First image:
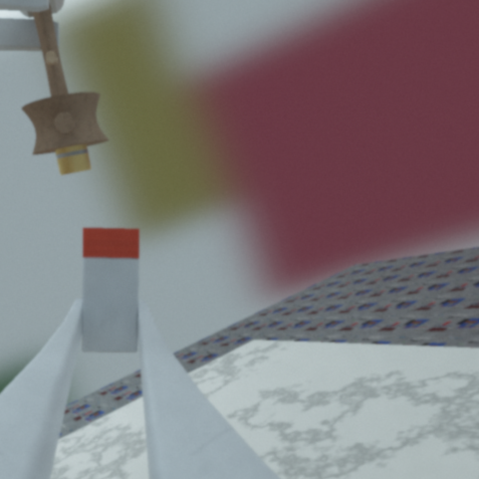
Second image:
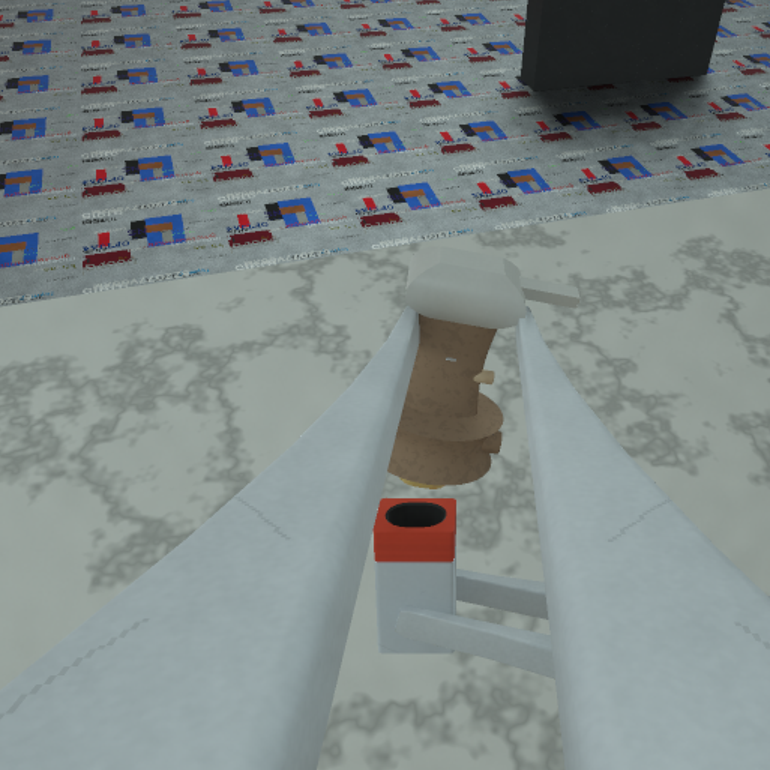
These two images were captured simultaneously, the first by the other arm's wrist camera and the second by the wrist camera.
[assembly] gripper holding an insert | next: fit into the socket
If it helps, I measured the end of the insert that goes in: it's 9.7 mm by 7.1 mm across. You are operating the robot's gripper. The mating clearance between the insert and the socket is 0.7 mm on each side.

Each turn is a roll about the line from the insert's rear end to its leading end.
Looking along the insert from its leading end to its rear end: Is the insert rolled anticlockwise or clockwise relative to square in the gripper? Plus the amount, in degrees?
Clockwise, 1°
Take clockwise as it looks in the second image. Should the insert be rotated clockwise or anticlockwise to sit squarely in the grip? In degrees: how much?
Clockwise, 1°
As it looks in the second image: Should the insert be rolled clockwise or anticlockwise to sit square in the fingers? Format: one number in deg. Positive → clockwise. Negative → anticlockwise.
+1
